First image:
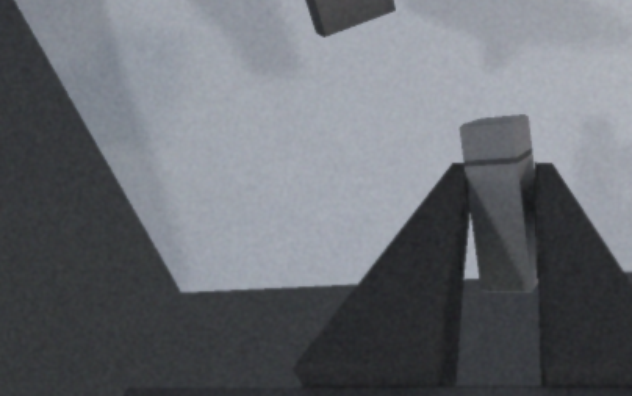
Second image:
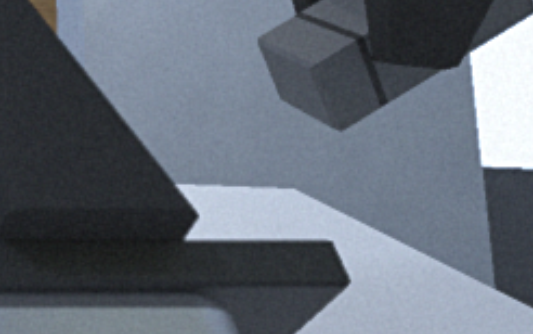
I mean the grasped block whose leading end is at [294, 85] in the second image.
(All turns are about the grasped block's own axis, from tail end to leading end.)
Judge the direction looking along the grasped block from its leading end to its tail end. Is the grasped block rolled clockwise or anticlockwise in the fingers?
clockwise
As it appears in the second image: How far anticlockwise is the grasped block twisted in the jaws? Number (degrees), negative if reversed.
-17
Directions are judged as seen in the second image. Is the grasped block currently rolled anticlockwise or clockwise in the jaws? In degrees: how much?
17° clockwise
